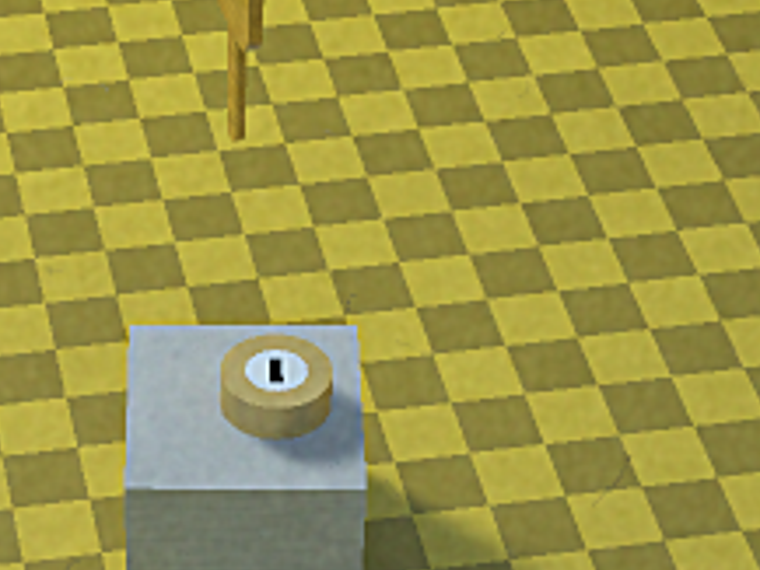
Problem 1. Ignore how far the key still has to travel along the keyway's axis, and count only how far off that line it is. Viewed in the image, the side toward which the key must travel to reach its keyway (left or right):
Right

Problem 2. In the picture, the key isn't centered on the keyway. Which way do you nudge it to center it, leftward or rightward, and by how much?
Rightward, 11 mm
